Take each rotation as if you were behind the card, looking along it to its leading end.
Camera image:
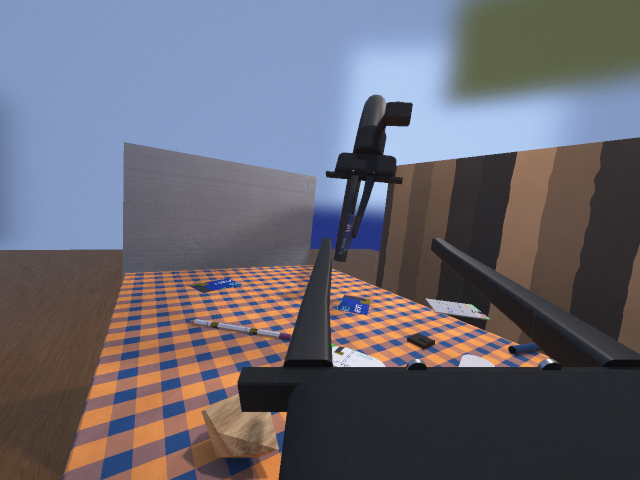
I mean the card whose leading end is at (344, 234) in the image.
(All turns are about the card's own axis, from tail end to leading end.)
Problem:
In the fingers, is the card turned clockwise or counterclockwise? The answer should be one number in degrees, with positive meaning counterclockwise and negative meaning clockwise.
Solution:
7

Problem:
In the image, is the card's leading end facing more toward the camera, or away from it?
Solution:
Toward

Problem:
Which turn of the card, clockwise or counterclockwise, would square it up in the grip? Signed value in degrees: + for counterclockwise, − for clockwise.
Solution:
-7
